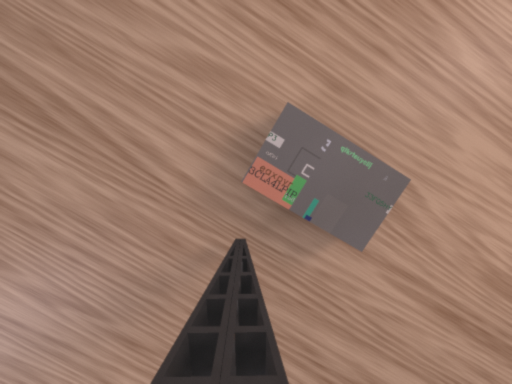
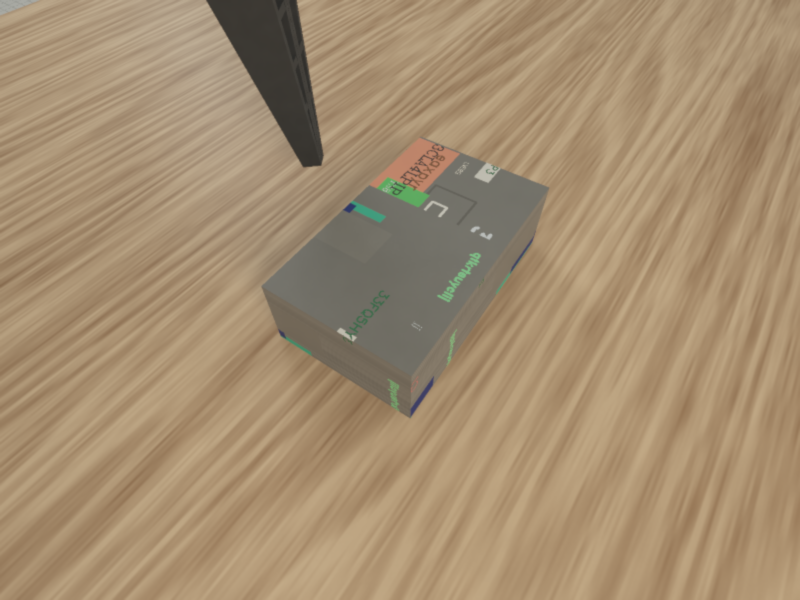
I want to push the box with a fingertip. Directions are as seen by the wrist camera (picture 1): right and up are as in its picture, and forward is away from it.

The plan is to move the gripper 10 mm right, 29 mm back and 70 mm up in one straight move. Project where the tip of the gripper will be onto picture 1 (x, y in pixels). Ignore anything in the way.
(252, 142)

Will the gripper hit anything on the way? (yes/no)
yes
